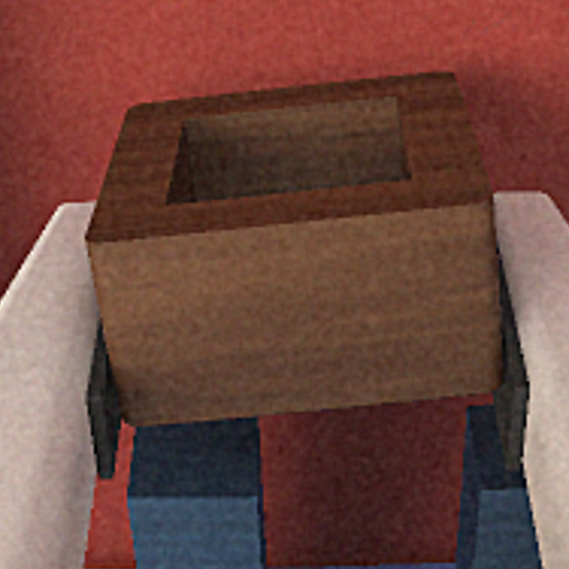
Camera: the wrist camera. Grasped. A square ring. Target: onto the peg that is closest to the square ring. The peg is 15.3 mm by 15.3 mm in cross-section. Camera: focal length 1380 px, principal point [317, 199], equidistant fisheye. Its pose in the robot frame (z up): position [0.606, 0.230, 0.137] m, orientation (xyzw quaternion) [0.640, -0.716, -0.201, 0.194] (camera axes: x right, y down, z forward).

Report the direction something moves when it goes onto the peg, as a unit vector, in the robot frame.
[-1.00, 0.09, 0.00]
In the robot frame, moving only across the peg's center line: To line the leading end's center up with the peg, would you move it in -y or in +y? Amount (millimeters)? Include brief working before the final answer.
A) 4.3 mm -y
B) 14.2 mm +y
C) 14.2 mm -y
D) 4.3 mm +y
Move right ≈ -14.3 mm, along [-0.09, -0.99, -0.05]
Move away from the camera ≈ 1.1 mm, along [0.01, 0.05, -1.00]
y: -14.3 × -0.99 + 1.1 × 0.05 = 14.2 mm
Answer: B
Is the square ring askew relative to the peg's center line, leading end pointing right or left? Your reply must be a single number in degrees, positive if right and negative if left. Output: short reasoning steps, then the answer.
Leading end at [310, 319]
20 mm back along its center line: [289, 153]
If it were straight, that would be at [307, 165]
The difference has a component of 16.1 px left
At about 9.58 px/mm, that's 16.1 / 9.58 = 1.7 mm
Its tail end leans asin(1.7 / 20) = 5° that way, so its leading end points right
Answer: 5
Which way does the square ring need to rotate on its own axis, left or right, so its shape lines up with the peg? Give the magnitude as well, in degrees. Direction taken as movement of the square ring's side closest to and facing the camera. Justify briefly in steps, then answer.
Across its leading end, its midline runs from [139, 335] to [483, 301]
Matched to the peg, that would run from [139, 335] to [483, 301]
So it's rolled about 0°
Answer: 0 deg
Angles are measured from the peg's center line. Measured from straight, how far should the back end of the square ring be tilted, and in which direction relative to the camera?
9°, toward the camera
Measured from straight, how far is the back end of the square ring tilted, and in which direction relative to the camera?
9°, away from the camera
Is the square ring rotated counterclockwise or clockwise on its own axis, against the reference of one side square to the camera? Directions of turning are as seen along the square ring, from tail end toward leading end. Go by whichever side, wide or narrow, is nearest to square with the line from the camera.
clockwise
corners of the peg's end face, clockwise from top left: [136, 412], [258, 410], [257, 497], [126, 498]
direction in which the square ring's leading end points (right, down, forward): [0.11, 0.91, 0.40]
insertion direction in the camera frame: [0.01, 0.84, 0.54]
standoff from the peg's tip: 20.4 mm
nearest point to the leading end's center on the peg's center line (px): [182, 320]
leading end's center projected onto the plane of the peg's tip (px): [313, 453]
